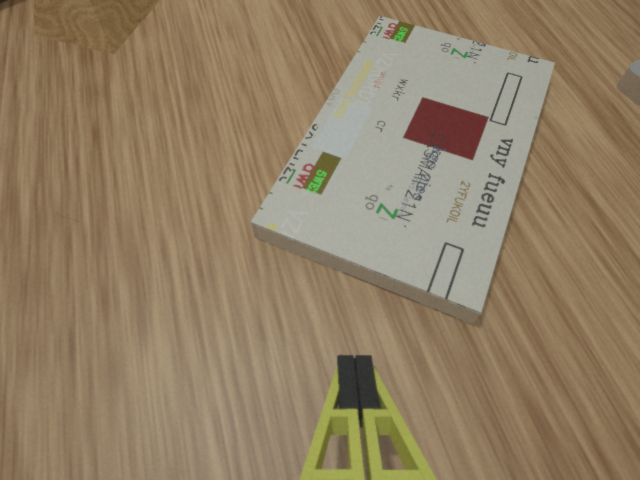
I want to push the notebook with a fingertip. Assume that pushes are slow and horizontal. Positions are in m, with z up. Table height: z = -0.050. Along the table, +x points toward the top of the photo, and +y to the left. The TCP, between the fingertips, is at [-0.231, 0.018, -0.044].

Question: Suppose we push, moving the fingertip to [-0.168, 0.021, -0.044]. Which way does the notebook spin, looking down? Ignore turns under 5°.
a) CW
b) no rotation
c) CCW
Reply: a

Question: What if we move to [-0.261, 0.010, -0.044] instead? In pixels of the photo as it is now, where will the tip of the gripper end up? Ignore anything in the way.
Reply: [383, 465]

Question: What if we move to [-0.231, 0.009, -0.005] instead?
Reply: [398, 322]

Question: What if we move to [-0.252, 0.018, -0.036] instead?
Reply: [358, 426]

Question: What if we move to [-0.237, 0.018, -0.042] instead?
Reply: [355, 381]
